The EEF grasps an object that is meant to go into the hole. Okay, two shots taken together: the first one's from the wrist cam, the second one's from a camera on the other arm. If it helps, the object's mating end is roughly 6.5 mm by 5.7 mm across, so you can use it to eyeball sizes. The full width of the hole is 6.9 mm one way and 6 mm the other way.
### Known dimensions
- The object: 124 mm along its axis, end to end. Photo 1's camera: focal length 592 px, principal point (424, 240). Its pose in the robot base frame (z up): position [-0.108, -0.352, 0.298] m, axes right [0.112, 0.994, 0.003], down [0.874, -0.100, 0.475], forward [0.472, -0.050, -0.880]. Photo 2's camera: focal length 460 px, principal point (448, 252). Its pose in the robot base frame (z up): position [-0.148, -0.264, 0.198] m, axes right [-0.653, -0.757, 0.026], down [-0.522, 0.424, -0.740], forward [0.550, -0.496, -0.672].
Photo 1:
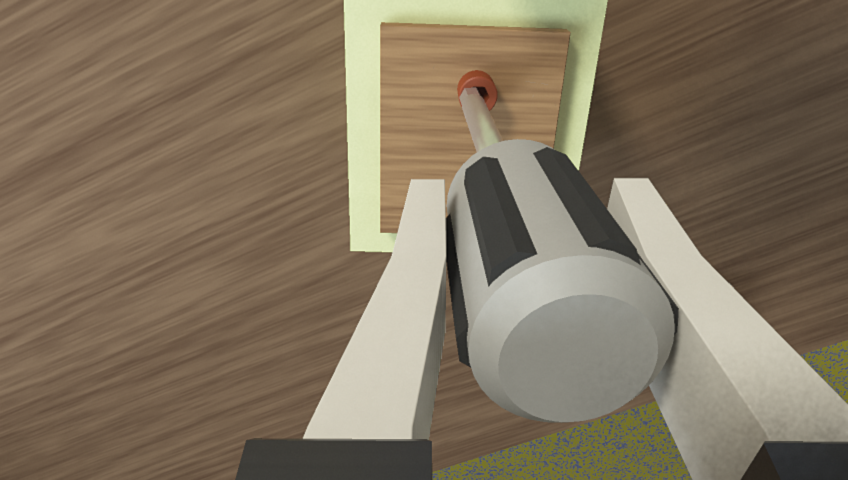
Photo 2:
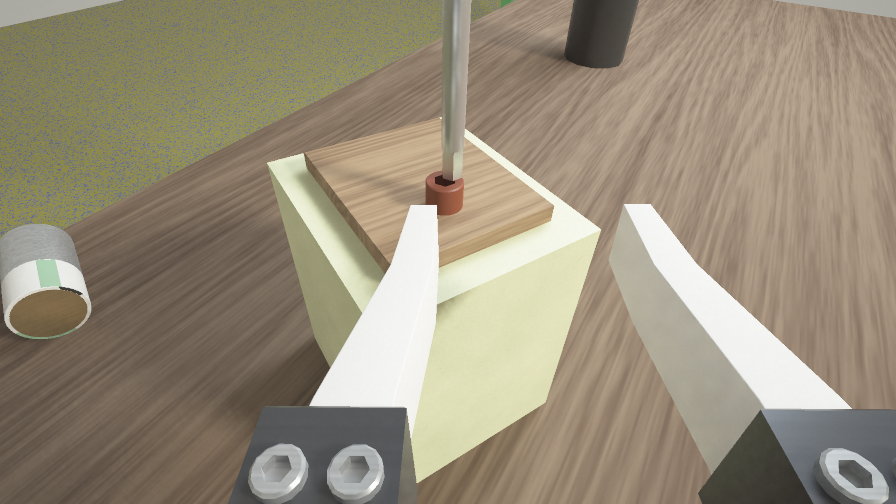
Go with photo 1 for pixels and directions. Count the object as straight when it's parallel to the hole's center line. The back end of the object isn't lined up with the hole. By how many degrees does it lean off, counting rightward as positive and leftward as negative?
+2°
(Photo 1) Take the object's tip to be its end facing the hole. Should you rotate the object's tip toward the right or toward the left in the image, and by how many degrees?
Toward the right, 2°
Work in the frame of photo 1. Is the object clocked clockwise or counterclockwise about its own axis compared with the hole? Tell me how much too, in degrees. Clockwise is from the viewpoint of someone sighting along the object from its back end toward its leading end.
counterclockwise, 3°
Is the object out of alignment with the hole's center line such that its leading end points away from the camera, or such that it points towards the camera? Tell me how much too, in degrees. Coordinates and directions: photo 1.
away, 1°
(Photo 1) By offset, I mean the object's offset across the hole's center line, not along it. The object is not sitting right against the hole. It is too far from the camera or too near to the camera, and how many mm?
Too near to the camera, by 1 mm.
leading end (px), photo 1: (470, 97)
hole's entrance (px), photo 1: (478, 96)
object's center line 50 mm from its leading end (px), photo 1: (491, 150)
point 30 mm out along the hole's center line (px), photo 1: (488, 127)
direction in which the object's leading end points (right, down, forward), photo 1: [-0.03, -0.45, 0.89]
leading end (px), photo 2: (451, 175)
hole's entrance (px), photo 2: (444, 180)
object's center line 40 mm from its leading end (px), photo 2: (455, 36)
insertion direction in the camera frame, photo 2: [-0.03, 0.74, 0.67]
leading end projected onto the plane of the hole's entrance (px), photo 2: (451, 177)
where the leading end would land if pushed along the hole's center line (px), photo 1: (469, 96)
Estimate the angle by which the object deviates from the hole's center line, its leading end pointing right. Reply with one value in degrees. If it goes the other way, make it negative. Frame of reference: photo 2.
0
